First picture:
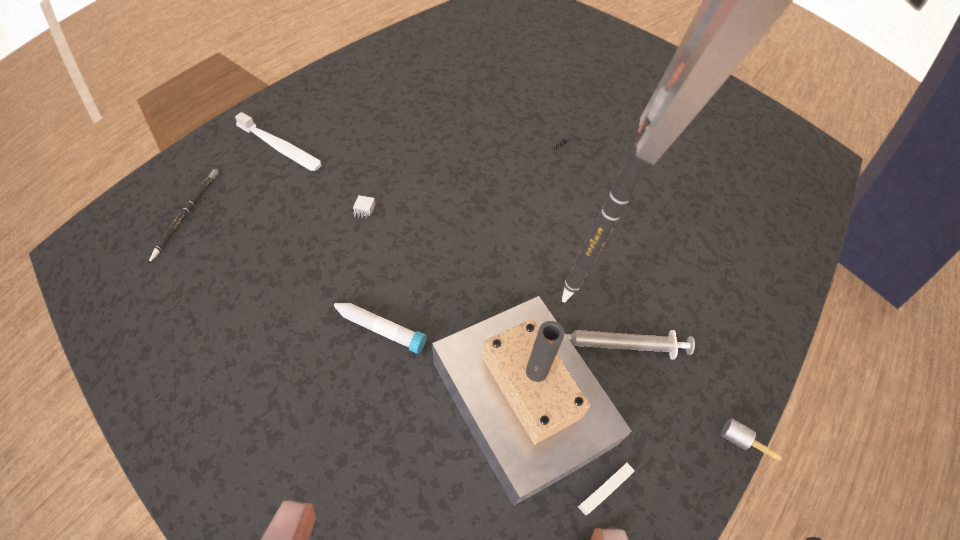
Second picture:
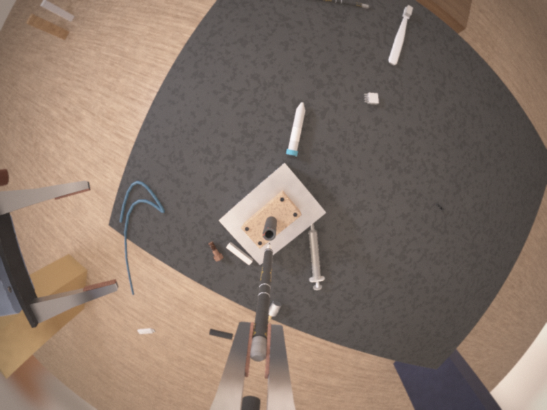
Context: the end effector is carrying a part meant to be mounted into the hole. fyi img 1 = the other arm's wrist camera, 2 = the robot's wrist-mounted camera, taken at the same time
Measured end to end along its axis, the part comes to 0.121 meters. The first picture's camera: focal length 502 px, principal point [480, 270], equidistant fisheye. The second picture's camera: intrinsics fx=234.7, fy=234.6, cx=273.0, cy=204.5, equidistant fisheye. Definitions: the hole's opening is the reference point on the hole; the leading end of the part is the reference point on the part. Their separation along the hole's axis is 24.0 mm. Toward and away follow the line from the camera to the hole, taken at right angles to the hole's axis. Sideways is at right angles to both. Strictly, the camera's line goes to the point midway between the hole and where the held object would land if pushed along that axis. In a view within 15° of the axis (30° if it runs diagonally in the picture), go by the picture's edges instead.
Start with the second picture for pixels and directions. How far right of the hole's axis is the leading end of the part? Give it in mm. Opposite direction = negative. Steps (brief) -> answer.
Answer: Leading end at [269, 243], hole at [269, 234]
Gap along the axis ≈ 24.0 mm
Pushed straight in, it lands at [270, 234]
Its miss has a component of 1.6 px right
Scale that way ≈ 1.02 px/mm
Offset = 1.6 / 1.02 = 1.6 mm
Final answer: 1.6
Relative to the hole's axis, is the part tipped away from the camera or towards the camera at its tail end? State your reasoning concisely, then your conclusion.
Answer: If it were straight, the part would be seen about 20° from end-on
It's seen about 26° from end-on
Its tail end leans 26 - 20 = 6° away from the camera, so its leading end points towards the camera
Final answer: away
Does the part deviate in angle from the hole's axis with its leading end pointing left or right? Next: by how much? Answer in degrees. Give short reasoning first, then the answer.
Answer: Leading end at [269, 243]
50 mm back along its center line: [266, 274]
If it were straight, that would be at [265, 268]
The difference has a component of 1.6 px right
At about 1.47 px/mm, that's 1.6 / 1.47 = 1.1 mm
Its tail end leans asin(1.1 / 50) = 1° that way, so its leading end points left
Final answer: 1 deg left
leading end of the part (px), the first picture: [561, 304]
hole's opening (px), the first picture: [551, 332]
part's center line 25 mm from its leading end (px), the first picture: [577, 275]
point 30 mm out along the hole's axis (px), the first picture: [563, 300]
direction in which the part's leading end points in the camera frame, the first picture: [-0.15, 0.56, 0.81]
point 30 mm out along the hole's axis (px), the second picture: [267, 245]
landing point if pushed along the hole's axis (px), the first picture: [552, 329]
